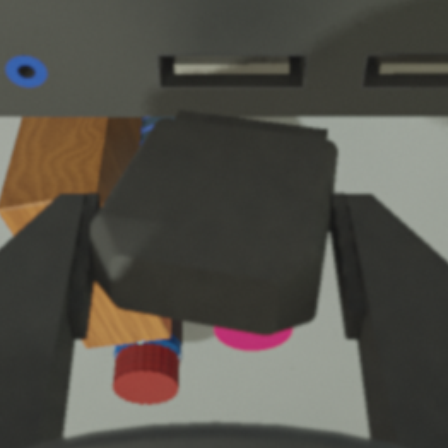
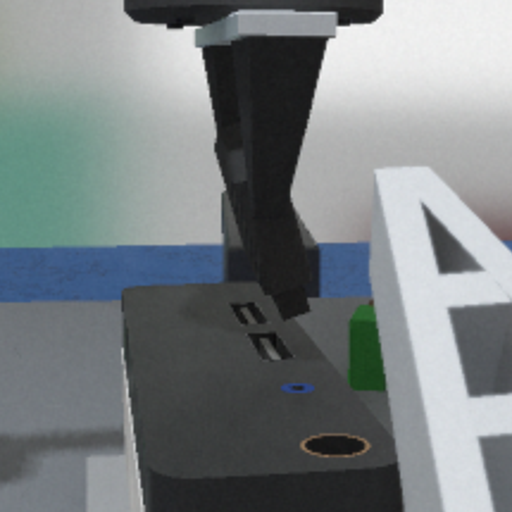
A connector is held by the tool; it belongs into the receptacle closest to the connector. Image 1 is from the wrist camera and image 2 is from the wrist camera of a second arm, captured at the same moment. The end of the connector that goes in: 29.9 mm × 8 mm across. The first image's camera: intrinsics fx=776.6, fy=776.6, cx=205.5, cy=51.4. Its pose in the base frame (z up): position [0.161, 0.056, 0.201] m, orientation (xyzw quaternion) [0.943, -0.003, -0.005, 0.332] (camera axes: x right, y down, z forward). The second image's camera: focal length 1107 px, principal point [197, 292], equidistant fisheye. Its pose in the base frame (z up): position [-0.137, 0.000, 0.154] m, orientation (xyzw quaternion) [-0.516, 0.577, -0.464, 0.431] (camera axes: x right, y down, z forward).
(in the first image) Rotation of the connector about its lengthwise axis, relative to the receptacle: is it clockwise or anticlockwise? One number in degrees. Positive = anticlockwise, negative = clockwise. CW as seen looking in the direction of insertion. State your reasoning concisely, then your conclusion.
Across its tip, its midline runs from [179, 127] to [327, 146]
Matched to the receptacle, that would run from [179, 126] to [327, 146]
So it's rolled about 0°
Answer: 0
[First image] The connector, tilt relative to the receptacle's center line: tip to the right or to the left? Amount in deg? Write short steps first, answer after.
Tip at [251, 136]
30 mm back along its center line: [220, 220]
If it were straight, that would be at [258, 262]
The difference has a component of 36.2 px to the left
At about 5.98 px/mm, that's 36.2 / 5.98 = 6.1 mm
Its tail end leans asin(6.1 / 30) = 12° that way, so its tip points to the right
Answer: 12° right
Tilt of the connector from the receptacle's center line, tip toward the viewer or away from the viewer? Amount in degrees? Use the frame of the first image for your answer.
17° away
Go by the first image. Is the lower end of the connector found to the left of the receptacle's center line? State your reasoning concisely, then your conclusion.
Tip at [251, 136], receptacle at [231, 71]
Gap along the axis ≈ 13.8 mm
Pushed straight in, it lands at [249, 90]
Its miss has a component of 16.6 px to the right
Scale that way ≈ 4.73 px/mm
Offset = 16.6 / 4.73 = 3.5 mm
Answer: no
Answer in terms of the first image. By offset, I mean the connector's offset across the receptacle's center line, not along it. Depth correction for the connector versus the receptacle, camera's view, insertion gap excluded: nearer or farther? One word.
nearer
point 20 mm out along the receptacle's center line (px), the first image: [233, 139]
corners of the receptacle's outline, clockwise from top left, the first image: [157, 55], [306, 55], [303, 86], [159, 87]
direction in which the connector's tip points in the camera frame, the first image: [0.23, -0.36, 0.90]
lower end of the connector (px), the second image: [285, 294]
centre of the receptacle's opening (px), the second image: [269, 345]
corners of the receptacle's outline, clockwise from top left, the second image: [246, 333], [275, 332], [294, 358], [262, 360]
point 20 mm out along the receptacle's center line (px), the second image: [269, 276]
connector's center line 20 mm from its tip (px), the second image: [268, 232]
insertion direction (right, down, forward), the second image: [0.02, 0.98, 0.20]
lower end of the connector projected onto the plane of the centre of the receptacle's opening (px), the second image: [285, 341]
